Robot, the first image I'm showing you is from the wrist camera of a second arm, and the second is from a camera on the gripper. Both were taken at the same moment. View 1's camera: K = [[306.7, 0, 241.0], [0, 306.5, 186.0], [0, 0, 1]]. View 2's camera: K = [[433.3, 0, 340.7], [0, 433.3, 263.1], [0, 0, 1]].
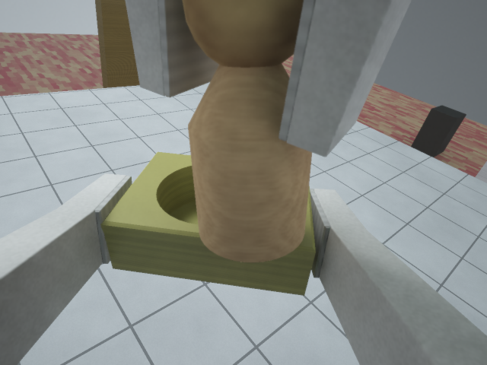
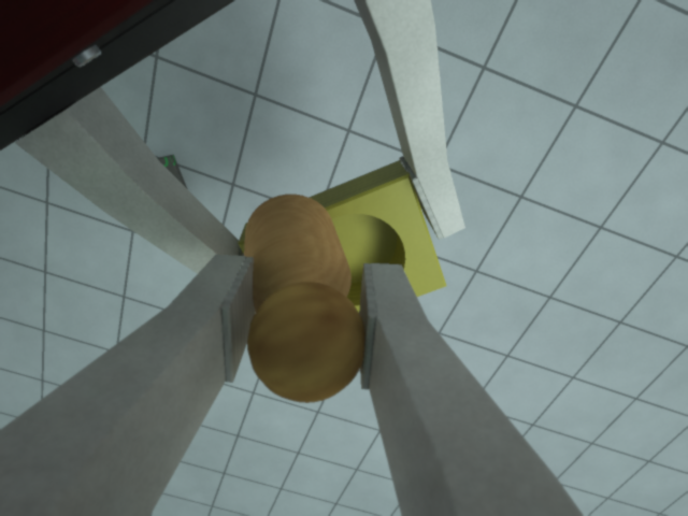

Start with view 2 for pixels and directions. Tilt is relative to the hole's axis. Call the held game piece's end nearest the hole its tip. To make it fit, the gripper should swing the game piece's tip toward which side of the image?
Right
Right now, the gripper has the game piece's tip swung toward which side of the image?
Left
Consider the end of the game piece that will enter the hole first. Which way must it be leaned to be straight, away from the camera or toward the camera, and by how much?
Away from the camera, 3°
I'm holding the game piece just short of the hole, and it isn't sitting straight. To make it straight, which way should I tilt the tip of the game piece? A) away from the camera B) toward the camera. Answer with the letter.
A
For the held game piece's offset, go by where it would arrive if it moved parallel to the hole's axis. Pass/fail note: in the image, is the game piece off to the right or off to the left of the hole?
Off to the left
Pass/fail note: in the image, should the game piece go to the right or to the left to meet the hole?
To the right
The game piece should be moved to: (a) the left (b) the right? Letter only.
b
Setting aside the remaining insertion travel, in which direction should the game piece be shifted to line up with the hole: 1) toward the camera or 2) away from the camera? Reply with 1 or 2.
2
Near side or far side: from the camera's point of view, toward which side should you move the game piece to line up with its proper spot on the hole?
Far side
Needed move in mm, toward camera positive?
-10.2 mm
